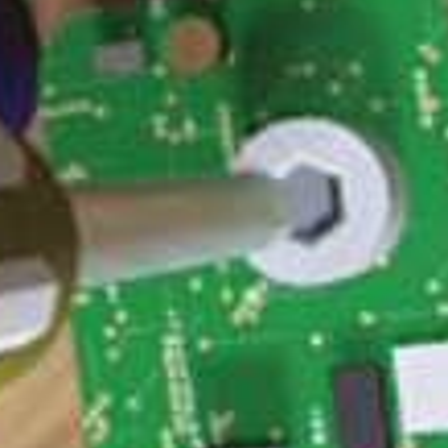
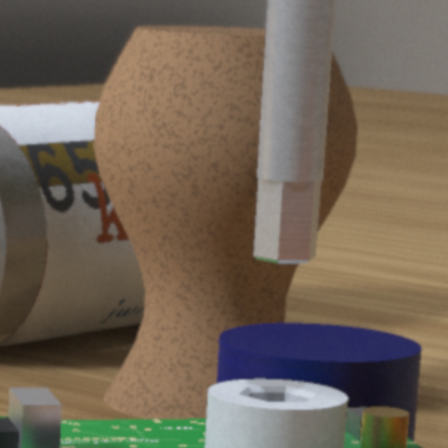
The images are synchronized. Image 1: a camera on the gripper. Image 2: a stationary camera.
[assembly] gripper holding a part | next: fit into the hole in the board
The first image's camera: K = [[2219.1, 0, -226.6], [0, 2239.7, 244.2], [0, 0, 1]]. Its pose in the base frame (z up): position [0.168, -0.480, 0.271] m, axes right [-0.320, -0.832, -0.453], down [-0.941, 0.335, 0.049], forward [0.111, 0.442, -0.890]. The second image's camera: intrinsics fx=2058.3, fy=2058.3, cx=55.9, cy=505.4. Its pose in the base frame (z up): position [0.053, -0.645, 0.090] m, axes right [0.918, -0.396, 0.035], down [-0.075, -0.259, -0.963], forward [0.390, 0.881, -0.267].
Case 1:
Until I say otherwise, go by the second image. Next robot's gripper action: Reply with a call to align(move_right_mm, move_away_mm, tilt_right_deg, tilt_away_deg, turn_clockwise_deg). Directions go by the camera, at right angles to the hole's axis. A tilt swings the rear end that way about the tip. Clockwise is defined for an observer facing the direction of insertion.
align(0.2, 0.0, 0, 0, 0)
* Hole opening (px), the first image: (304, 202)
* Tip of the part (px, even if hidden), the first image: (263, 209)
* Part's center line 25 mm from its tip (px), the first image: (191, 219)
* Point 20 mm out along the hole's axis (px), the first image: (255, 208)
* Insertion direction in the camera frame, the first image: [0.45, -0.05, 0.89]
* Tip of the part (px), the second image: (284, 259)
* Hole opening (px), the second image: (277, 393)
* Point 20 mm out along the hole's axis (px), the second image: (288, 235)
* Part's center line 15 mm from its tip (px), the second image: (292, 136)
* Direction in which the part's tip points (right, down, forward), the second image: [-0.04, 0.96, 0.27]
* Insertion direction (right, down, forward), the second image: [-0.04, 0.96, 0.27]
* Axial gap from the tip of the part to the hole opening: 17 mm
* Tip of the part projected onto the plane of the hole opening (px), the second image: (275, 393)
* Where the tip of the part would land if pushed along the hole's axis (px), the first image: (303, 204)
